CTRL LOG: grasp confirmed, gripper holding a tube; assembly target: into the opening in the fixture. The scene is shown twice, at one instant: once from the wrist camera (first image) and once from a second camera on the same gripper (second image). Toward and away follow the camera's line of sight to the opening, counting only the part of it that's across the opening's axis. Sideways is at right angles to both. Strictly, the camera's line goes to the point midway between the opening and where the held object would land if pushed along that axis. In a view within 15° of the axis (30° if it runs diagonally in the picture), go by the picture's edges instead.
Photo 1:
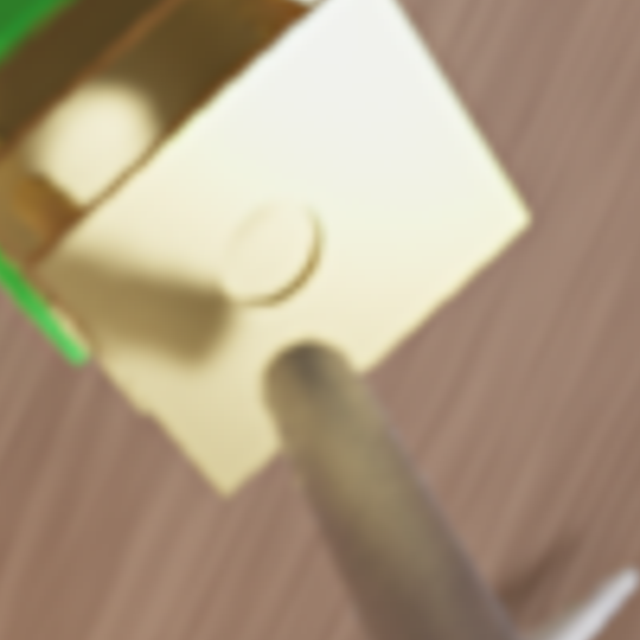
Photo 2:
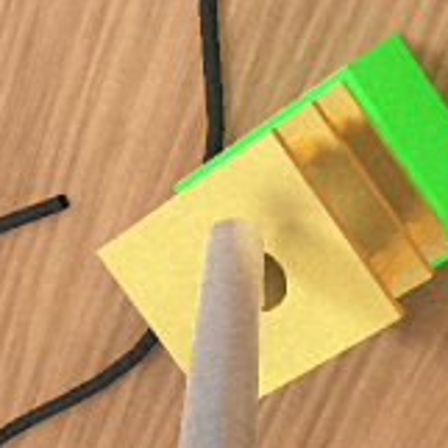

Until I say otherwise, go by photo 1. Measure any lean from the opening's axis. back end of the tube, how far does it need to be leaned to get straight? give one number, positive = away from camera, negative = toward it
+22°
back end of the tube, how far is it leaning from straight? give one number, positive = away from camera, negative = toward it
-22°
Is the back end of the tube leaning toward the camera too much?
Yes
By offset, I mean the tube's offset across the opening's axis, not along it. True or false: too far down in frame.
True
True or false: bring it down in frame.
False
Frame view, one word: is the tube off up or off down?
down
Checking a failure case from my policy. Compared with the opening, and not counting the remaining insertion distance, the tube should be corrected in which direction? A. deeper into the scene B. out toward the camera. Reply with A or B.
B
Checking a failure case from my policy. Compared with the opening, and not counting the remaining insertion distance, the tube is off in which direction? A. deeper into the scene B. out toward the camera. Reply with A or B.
A
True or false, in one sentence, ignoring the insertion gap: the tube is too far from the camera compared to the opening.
True, it is too far from the camera.
